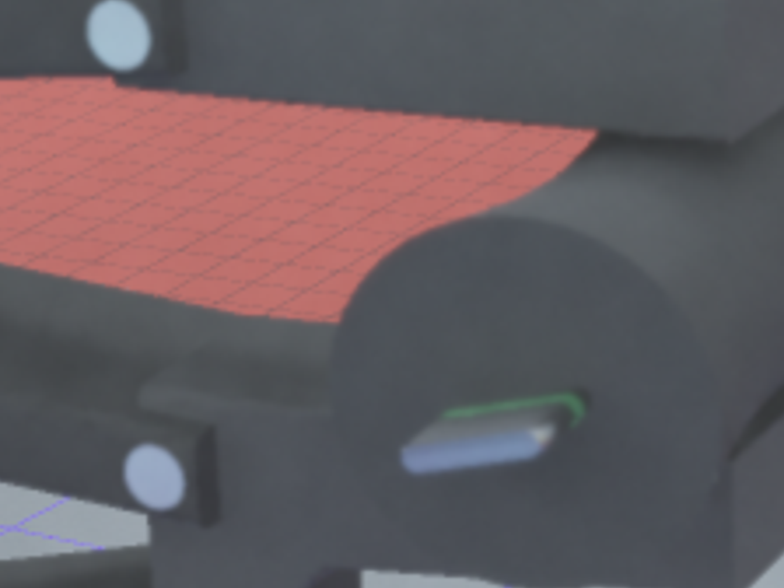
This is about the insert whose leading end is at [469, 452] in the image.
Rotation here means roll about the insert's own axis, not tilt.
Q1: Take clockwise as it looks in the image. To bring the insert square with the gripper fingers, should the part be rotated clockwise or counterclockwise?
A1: Clockwise
